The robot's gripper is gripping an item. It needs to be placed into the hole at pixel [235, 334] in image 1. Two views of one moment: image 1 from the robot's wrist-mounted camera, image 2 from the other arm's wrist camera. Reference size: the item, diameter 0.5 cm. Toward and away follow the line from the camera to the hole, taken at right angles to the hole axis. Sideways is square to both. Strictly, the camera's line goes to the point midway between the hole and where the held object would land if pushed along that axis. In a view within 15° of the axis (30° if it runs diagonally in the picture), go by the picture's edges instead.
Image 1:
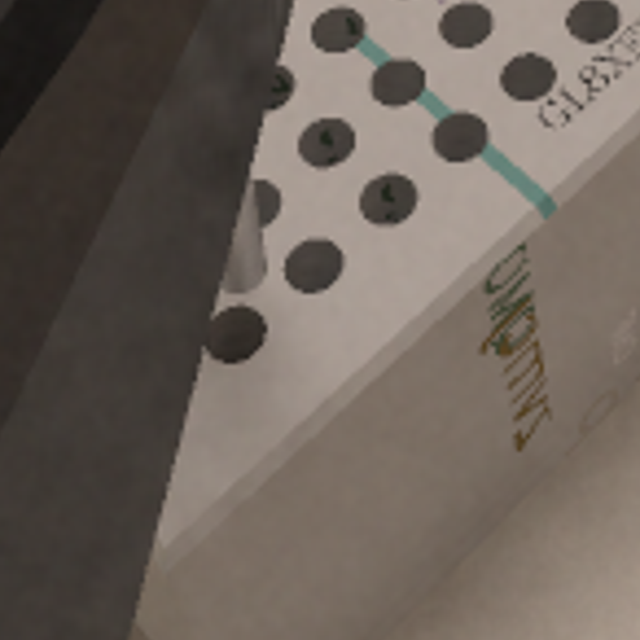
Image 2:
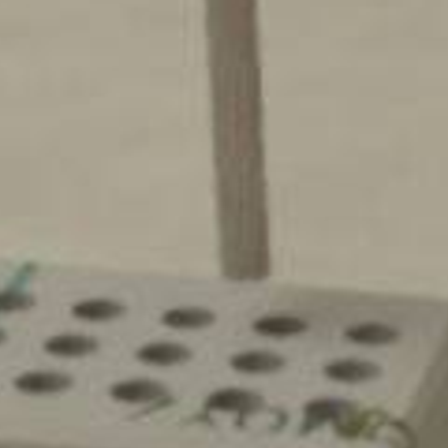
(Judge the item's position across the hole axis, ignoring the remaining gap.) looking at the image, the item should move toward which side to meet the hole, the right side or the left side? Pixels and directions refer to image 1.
the left side

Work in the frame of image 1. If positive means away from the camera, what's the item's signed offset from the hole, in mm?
+2.7 mm

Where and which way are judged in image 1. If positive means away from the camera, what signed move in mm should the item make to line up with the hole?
-2.7 mm

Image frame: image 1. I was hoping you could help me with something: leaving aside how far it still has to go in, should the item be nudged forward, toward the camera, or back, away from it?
forward
